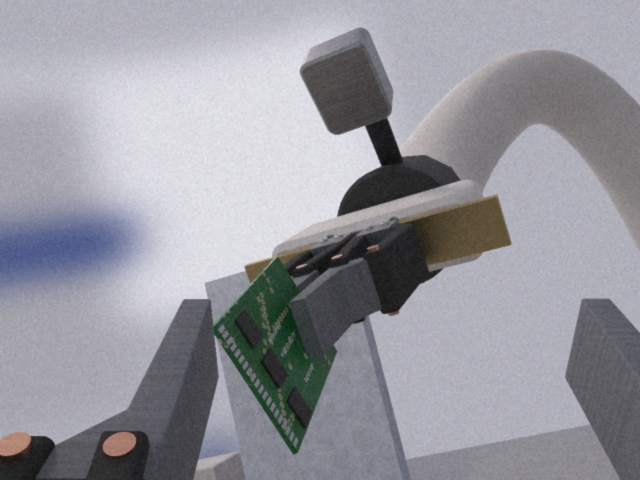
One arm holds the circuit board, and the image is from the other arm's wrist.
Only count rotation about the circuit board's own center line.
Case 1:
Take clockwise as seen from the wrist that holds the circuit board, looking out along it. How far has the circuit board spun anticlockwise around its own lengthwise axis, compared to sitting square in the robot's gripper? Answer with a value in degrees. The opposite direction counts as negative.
-12
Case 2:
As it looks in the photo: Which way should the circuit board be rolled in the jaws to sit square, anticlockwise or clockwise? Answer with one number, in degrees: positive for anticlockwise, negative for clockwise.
-12
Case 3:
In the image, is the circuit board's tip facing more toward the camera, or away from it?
Toward
